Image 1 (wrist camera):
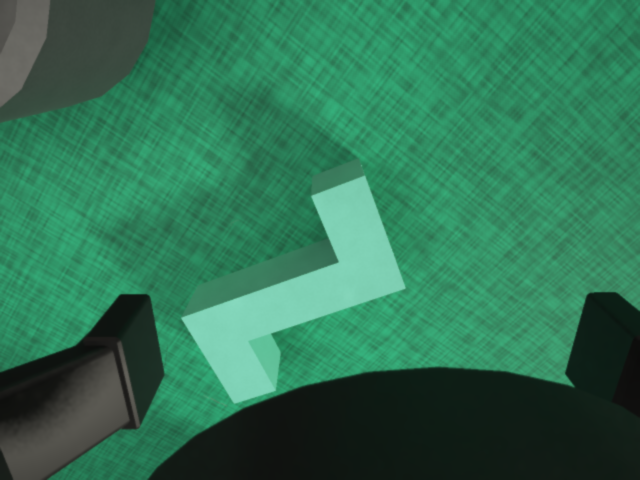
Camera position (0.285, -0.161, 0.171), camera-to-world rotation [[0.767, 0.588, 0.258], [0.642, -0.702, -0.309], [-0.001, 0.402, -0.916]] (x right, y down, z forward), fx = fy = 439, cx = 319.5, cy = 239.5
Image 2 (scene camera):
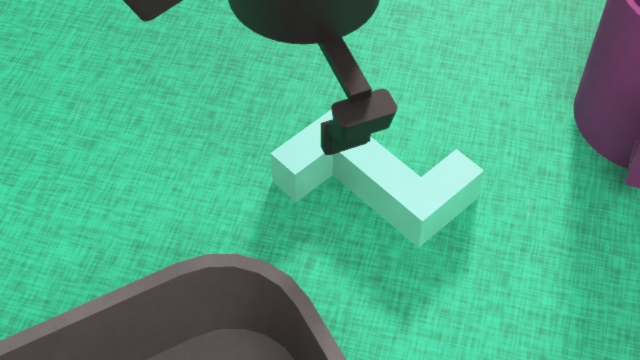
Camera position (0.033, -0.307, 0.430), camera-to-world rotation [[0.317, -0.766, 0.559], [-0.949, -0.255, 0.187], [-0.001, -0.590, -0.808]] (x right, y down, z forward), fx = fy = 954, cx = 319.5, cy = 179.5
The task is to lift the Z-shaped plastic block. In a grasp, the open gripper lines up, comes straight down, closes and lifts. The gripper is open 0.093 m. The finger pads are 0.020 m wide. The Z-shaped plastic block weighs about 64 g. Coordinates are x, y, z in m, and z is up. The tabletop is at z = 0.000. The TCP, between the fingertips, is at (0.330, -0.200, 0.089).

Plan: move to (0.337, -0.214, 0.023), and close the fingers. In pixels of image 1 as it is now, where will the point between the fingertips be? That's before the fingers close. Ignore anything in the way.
(338, 261)

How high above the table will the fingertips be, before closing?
0.023 m

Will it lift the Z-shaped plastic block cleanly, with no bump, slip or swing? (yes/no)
yes

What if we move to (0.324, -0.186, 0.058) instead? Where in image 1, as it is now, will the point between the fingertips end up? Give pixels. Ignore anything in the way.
(371, 222)

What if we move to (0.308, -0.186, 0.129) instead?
(336, 357)
